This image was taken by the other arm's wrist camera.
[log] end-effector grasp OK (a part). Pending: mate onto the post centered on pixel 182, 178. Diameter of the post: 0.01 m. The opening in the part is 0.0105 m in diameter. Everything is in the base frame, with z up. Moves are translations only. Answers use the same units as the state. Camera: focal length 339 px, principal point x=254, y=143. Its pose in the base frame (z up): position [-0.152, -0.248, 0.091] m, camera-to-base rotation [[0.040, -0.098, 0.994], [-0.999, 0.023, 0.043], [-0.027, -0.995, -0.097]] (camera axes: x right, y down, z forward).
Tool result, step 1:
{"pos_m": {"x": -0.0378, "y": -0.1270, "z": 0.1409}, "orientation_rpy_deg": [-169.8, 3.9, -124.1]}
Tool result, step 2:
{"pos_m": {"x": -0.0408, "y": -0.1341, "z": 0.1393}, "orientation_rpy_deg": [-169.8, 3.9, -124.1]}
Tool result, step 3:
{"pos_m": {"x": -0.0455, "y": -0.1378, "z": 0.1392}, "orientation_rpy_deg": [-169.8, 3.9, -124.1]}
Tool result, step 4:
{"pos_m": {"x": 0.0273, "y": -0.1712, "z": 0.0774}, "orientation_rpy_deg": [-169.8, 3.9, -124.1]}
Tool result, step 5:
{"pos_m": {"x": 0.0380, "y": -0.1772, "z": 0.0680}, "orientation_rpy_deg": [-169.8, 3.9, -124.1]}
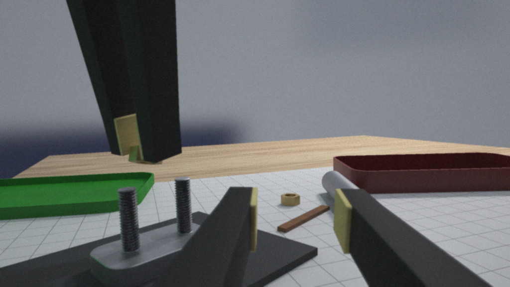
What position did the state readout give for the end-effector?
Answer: {"x": 0.0380, "y": -0.1772, "z": 0.0680}
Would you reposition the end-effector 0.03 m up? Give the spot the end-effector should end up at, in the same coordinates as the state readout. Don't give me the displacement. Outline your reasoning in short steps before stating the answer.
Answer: Now at {"x": 0.0380, "y": -0.1772, "z": 0.0680}
Move by {"x": 0.0000, "y": 0.0000, "z": 0.0300}
x: 0.0380 + 0.0000 = 0.0380
y: -0.1772 + 0.0000 = -0.1772
z: 0.0680 + 0.0300 = 0.0980
Answer: {"x": 0.0380, "y": -0.1772, "z": 0.0980}
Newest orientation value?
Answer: [-169.8, 3.9, -124.1]
